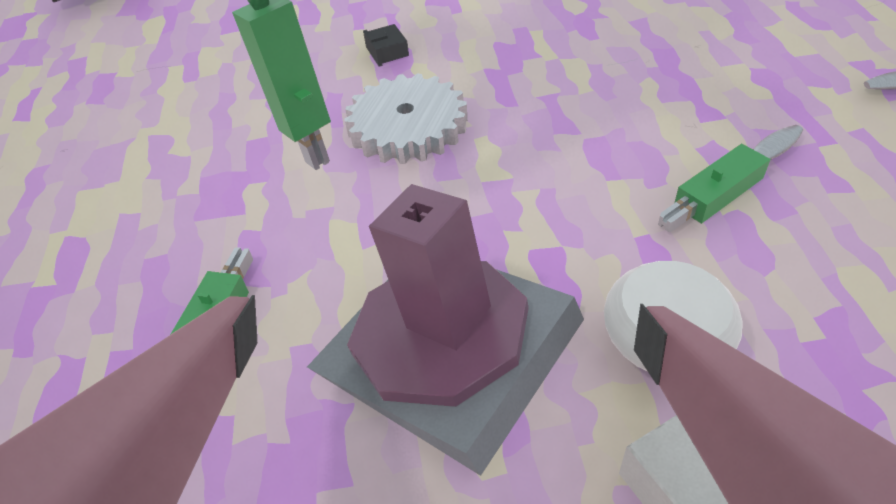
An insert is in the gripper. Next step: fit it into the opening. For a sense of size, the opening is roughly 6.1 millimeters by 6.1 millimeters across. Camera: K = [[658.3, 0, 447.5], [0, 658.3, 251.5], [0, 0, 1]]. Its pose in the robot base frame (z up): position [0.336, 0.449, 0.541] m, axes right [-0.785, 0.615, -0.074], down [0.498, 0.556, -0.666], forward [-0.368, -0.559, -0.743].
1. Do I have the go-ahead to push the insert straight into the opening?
No. Tilt the insert's rear end 2.0 degrees left and 2.5 degrees away from the camera, pivoting on its tip. Twist it 14.5 degrees counterclockwise, as seen from its rear end. Move the insert 20.9 mm right and 36.5 mm towards the camera. Then guide it straight in.
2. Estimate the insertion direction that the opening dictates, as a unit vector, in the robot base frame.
[-0.04, 0.14, -0.99]
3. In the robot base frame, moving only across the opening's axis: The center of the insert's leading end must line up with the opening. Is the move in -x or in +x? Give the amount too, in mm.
-x, 6.7 mm
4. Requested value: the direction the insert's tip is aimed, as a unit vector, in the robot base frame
[-0.03, 0.09, -1.00]
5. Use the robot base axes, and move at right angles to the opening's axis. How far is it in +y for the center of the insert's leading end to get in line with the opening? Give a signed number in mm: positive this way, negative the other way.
41.1
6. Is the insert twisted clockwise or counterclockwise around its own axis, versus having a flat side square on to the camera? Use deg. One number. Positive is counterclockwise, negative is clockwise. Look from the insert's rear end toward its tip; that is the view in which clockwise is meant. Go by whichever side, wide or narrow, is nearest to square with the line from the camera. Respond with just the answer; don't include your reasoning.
21.0
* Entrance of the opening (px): (417,211)
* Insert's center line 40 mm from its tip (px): (272,37)
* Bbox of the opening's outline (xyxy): [402, 202, 432, 222]
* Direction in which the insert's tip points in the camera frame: [0.15, 0.70, 0.70]
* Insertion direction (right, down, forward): [0.19, 0.72, 0.67]
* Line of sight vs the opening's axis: 51.9 degrees
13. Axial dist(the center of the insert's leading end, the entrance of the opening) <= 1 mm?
Yes
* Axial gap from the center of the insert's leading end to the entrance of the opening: 0.3 mm
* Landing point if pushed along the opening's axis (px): (318,164)
